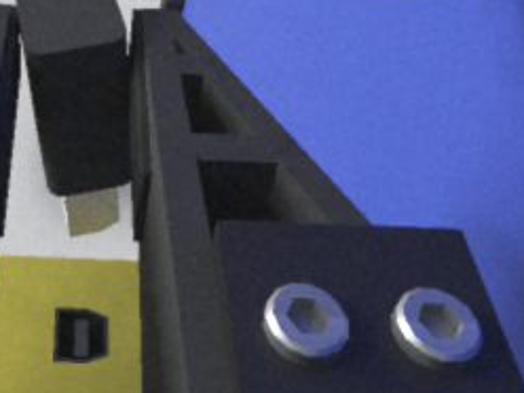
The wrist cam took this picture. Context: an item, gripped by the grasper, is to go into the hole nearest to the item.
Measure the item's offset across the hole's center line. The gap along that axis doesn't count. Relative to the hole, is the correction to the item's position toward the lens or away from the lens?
Toward the lens
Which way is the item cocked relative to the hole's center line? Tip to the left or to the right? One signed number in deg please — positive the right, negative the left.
+6.1
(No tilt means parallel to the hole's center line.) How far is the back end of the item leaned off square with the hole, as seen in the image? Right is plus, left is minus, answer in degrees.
-6.1°
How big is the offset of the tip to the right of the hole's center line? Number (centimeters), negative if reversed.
0.0
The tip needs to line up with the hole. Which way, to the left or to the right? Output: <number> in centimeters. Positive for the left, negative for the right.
0.0
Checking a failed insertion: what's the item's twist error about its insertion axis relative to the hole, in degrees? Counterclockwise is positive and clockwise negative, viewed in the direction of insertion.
11.2°
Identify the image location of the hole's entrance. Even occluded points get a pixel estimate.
[81, 335]
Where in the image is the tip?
[90, 210]
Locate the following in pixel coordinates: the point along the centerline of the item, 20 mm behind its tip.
[79, 112]
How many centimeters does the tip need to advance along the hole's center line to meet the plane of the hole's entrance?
3.1 cm
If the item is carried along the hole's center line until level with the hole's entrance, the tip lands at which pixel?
[83, 326]
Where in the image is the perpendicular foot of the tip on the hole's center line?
[88, 219]
